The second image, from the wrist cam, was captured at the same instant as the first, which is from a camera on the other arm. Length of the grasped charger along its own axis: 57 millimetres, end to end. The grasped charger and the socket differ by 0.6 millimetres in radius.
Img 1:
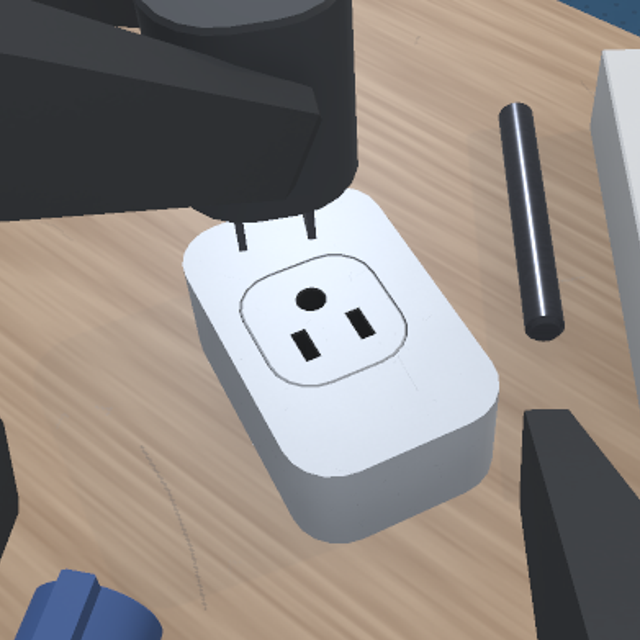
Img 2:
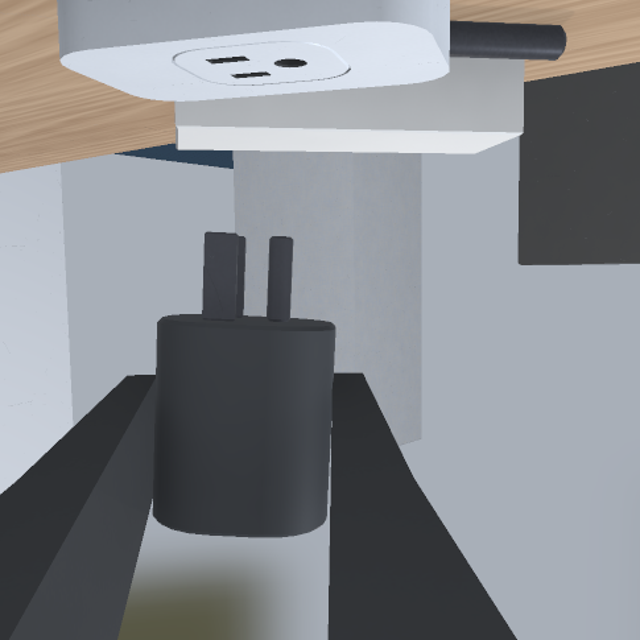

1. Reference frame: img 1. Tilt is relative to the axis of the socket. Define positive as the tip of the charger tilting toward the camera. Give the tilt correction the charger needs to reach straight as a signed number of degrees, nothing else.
3.4
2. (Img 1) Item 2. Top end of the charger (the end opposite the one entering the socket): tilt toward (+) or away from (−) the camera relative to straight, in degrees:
3.4°
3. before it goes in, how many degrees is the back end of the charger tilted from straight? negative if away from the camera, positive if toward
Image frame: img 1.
+3.4°
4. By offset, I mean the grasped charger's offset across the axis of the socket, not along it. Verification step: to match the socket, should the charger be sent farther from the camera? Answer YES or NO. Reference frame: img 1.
YES
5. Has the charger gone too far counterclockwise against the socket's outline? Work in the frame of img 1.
No
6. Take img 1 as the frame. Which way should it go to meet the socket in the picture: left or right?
Right
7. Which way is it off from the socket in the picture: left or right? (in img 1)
Left
